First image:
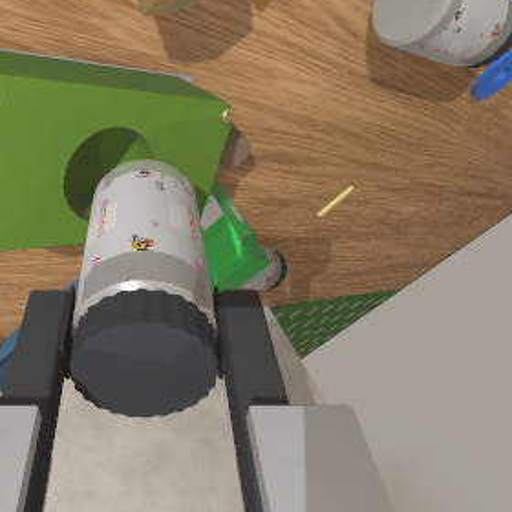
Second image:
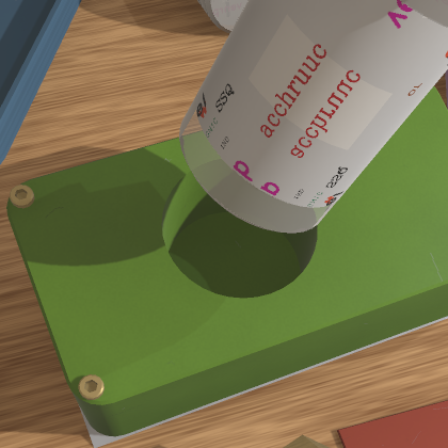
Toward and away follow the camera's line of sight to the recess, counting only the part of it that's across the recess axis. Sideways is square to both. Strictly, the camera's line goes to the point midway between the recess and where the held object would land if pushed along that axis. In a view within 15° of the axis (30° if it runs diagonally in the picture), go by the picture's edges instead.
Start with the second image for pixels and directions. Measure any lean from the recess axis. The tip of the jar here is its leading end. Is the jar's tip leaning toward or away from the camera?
It's leaning toward the camera.
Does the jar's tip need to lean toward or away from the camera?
It needs to lean away from the camera.
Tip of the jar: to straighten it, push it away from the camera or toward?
Away
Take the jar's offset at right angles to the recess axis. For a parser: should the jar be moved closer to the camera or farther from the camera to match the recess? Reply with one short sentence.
It should be moved farther from the camera.
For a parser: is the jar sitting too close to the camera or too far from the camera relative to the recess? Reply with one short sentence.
It is too close to the camera.
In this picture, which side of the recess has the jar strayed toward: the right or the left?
It has strayed toward the right.
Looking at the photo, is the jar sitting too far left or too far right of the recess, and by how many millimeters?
Too far right, 0.8 mm
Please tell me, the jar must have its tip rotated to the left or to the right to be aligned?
To the right.
